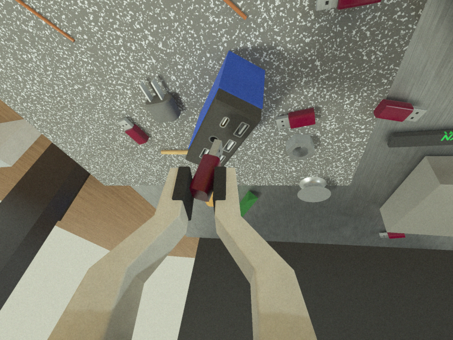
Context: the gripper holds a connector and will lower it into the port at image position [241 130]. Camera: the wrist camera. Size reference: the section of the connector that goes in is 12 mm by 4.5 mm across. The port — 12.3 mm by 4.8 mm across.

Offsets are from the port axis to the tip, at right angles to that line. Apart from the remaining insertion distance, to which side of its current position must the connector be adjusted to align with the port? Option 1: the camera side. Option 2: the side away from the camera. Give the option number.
2
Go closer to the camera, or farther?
Farther.
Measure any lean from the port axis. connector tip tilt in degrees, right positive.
8
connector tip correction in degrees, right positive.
-8
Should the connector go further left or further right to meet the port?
right
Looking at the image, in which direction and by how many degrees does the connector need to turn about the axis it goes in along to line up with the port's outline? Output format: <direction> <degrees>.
clockwise 26
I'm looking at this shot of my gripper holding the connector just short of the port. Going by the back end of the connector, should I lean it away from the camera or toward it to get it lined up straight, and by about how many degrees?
Toward the camera, 7°
